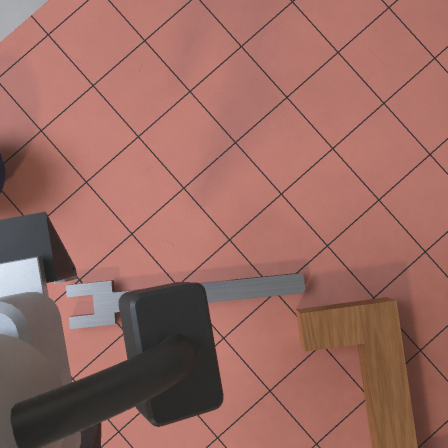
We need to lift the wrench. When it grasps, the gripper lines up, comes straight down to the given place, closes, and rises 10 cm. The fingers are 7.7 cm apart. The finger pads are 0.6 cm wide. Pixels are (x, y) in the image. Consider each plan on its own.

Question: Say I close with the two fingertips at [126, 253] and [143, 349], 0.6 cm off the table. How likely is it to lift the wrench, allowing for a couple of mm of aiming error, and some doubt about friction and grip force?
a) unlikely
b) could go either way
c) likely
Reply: c

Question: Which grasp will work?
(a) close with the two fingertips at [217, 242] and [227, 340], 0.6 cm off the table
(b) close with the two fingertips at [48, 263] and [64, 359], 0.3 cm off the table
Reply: (a)

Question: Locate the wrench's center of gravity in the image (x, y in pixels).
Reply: [175, 295]

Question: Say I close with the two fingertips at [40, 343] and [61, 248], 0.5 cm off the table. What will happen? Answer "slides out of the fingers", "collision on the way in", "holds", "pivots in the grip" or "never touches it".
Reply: never touches it

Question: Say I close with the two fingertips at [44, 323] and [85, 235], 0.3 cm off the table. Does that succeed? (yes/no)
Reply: no

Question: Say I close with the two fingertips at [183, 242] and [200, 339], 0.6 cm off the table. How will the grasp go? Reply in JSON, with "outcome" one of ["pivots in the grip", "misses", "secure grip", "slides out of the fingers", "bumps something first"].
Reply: {"outcome": "secure grip"}

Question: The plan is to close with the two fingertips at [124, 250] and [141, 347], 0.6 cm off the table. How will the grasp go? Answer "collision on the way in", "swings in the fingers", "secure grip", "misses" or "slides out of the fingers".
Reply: secure grip
